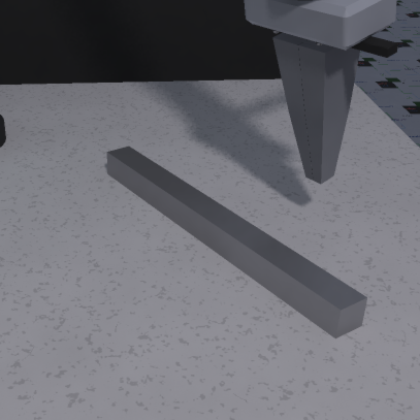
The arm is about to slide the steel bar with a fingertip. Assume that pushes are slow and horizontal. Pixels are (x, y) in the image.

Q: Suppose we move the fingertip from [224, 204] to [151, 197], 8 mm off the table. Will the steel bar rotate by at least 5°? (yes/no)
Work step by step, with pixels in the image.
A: In the image, it goes mostly left.
The center of mass is at [212, 223].
The push's line passes above the center of mass.
Pushing left, above the center of mass, turns it counterclockwise.
Answer: yes
